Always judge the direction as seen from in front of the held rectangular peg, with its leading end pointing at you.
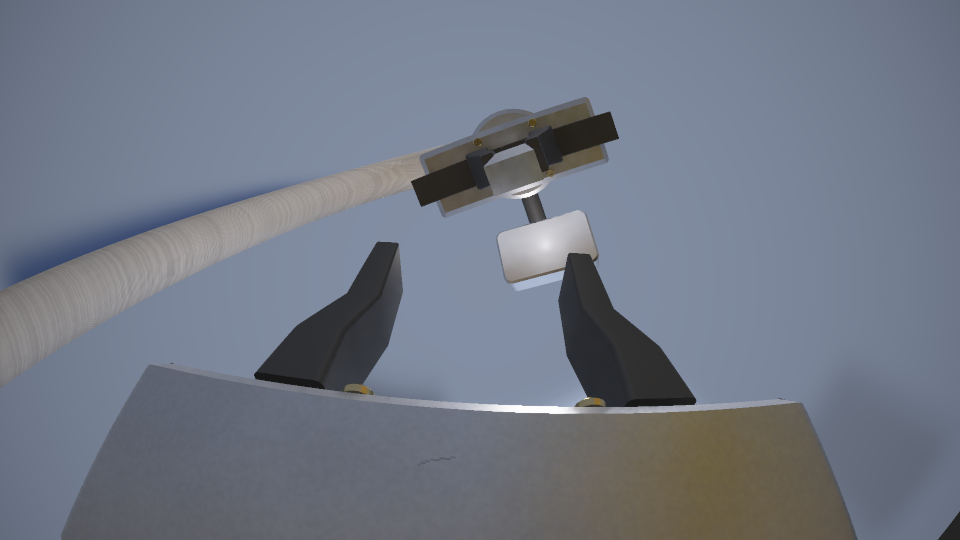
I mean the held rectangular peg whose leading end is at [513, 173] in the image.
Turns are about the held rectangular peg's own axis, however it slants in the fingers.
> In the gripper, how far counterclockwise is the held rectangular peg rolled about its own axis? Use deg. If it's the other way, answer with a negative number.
0.0
